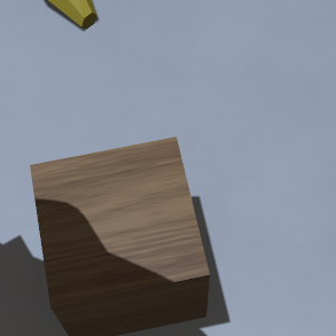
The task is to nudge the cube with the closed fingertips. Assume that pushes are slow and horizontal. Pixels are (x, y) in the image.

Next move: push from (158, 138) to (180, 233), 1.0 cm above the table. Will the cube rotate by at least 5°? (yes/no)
yes

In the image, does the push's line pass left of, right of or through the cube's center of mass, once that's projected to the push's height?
Right of it

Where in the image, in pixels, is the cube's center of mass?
(123, 245)
